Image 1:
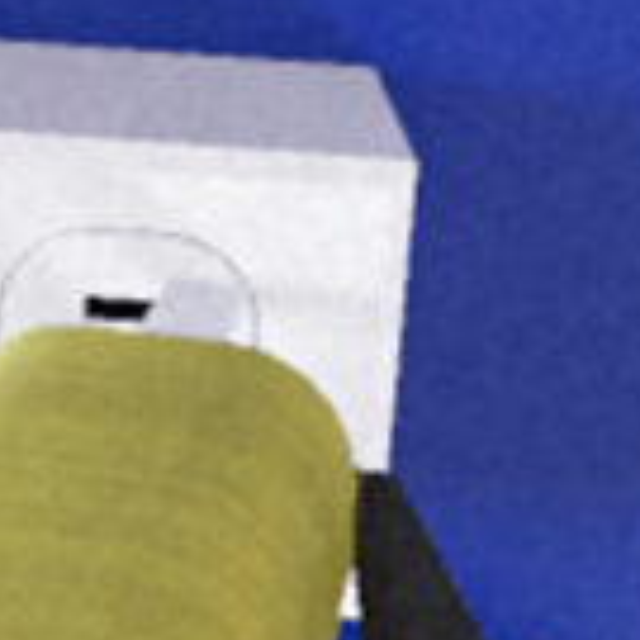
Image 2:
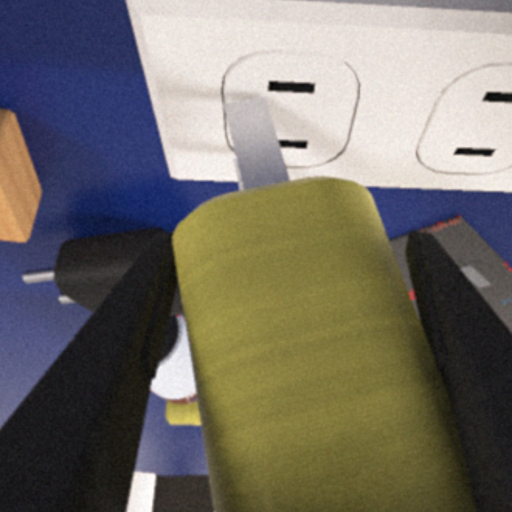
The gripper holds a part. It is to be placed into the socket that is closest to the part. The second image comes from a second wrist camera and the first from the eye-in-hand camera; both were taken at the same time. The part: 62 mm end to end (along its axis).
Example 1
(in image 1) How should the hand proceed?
Swing the part's back end 14 deg to the right, pivoting on its tip. Twist it 4 deg clockwise, as seen from its back end. Move the part 7 mm to the left and 2 mm further from the camera. Then slide it straight in.

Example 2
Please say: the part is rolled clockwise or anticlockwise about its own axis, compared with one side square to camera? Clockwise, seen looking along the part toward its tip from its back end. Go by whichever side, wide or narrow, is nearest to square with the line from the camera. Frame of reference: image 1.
anticlockwise

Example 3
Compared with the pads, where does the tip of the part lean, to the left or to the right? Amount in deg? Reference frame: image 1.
14 deg right
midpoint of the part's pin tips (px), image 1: [208, 366]
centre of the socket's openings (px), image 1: [121, 387]
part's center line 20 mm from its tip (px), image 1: [150, 490]
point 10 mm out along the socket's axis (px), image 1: [121, 446]
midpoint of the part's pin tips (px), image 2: [247, 131]
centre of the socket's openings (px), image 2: [289, 117]
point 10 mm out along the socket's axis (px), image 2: [288, 168]
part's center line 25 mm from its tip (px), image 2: [283, 265]
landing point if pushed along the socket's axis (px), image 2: [247, 126]
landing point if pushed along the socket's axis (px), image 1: [207, 362]

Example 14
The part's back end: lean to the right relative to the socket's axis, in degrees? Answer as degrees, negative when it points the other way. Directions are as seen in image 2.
14

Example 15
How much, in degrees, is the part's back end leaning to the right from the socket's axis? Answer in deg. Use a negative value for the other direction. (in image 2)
14
